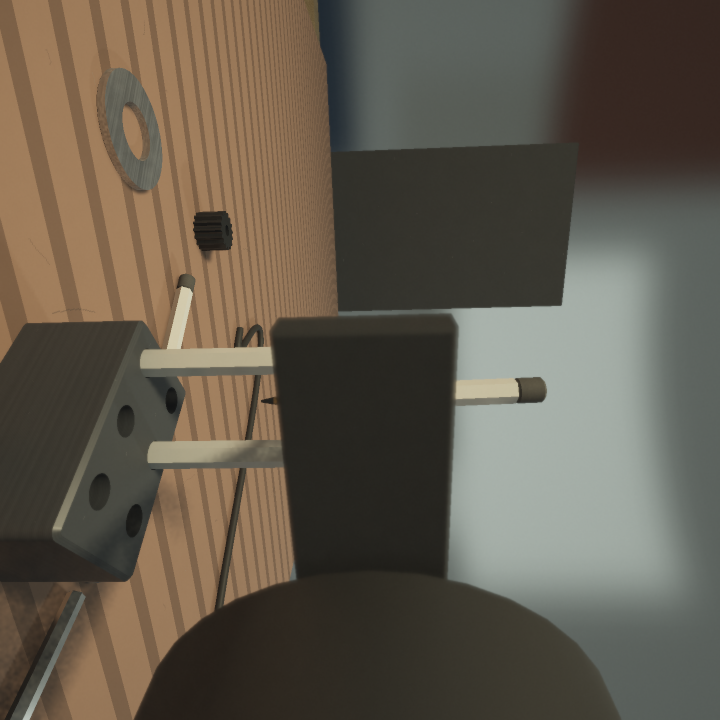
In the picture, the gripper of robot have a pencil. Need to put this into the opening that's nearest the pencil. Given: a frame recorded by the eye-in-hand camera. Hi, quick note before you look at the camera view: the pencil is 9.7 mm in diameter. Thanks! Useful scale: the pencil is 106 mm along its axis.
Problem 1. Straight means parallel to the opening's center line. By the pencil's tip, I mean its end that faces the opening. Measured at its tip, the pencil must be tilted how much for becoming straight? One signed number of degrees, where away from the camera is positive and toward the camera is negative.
+3°

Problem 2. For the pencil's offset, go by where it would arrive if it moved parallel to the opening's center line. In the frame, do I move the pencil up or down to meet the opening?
up

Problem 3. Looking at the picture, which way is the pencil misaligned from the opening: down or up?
Down

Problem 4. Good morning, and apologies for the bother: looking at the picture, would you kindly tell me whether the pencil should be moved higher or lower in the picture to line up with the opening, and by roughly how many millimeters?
Higher, by 0.9 mm

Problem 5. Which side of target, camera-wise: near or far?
Near.
